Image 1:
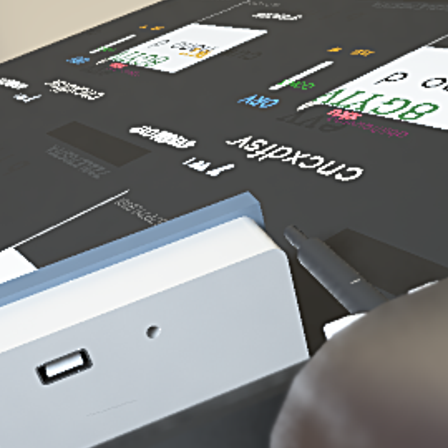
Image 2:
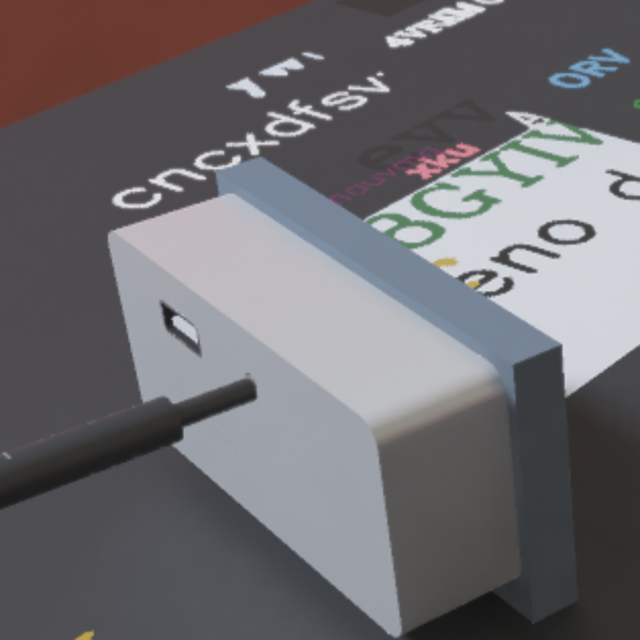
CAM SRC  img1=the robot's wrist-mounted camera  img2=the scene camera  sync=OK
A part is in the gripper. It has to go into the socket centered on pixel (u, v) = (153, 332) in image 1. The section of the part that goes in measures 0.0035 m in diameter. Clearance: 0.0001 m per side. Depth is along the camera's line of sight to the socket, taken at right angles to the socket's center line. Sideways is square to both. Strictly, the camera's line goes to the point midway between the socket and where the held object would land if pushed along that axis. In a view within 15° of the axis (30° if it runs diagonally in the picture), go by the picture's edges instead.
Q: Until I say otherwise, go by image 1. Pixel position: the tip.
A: (290, 231)

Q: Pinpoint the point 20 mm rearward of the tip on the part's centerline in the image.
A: (326, 265)

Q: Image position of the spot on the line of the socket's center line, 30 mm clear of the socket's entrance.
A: (183, 395)

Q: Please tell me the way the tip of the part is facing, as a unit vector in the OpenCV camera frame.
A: [-0.29, -0.45, 0.84]

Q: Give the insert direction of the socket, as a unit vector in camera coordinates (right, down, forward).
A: [-0.30, -0.47, 0.83]

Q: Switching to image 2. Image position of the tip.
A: (251, 389)

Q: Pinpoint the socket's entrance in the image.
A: (251, 383)

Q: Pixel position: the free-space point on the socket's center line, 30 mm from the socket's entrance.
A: (80, 449)

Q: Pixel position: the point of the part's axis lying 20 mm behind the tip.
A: (118, 438)

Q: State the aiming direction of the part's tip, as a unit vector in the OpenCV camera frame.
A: [0.75, -0.36, 0.56]

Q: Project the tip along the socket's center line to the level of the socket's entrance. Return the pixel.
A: (354, 348)

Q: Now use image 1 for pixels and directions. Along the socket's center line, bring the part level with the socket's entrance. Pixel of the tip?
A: (264, 207)

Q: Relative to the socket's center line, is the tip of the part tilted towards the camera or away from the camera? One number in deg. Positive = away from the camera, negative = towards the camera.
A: 1

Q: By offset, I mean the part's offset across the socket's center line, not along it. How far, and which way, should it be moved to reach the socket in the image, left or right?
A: 42.1 mm left

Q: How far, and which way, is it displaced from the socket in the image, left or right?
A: 42.1 mm right

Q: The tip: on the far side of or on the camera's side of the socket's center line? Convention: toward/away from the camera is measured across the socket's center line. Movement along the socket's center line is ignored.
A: camera's side

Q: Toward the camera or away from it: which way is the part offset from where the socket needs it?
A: Toward
